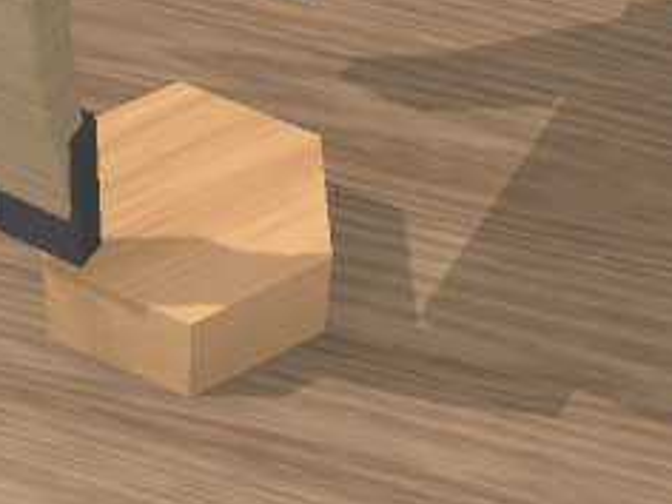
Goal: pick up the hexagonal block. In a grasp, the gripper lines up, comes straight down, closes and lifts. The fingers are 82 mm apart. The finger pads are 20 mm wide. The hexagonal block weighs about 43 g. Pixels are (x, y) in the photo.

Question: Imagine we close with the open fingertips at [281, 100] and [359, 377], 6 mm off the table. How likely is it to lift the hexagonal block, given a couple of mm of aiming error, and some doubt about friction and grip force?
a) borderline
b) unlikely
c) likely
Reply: a
